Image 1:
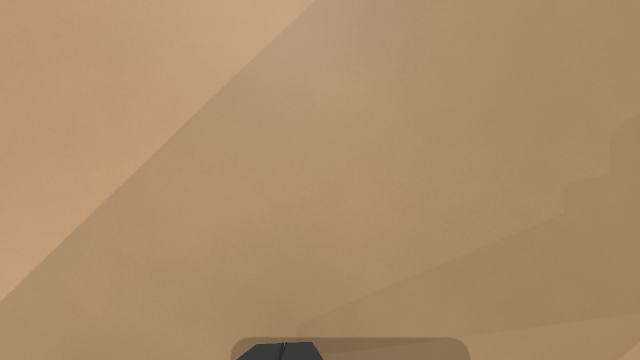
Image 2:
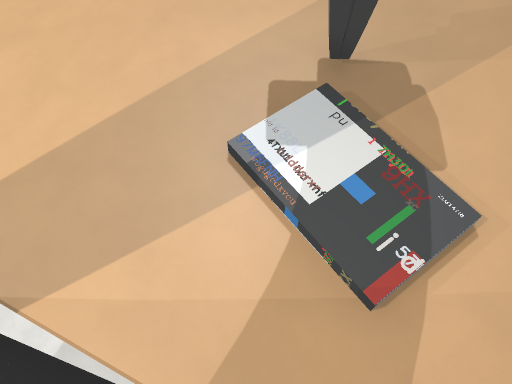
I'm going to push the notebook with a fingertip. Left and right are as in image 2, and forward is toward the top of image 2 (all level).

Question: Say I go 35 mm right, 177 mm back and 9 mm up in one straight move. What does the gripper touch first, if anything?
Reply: The notebook
